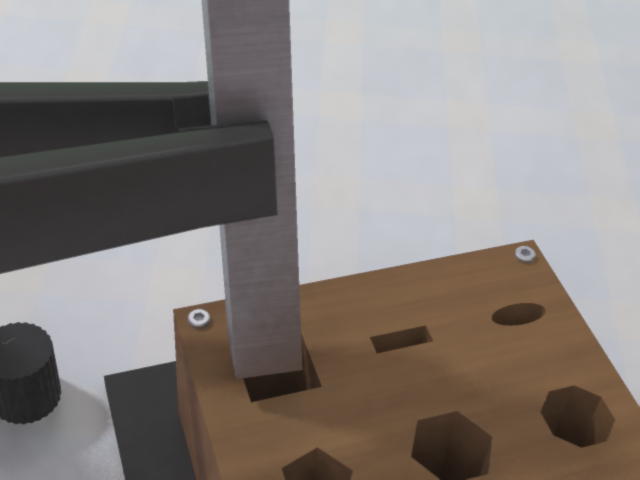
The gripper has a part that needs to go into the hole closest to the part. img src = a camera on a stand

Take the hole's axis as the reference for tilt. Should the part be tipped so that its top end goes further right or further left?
right
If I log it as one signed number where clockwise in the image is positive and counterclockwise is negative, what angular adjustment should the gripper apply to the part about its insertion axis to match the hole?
-7°
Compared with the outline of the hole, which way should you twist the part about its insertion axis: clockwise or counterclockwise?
Twist it counterclockwise.
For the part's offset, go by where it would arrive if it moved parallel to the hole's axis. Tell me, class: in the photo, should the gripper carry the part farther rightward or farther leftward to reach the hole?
It should carry it farther rightward.
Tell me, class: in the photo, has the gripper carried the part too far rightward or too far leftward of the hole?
It has carried it too far leftward.
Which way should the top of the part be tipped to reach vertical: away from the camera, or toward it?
toward
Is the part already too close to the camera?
Yes
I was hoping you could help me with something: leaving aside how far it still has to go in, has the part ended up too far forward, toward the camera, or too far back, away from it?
forward
